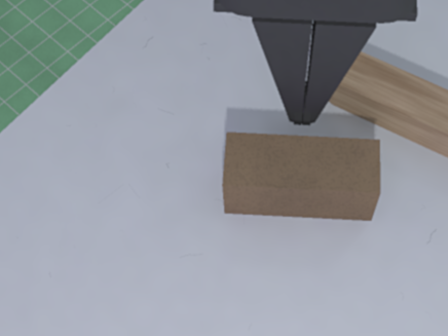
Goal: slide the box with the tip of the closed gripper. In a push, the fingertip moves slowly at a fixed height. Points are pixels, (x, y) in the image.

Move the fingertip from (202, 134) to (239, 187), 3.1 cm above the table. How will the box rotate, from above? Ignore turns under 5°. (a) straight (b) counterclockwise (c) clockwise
b
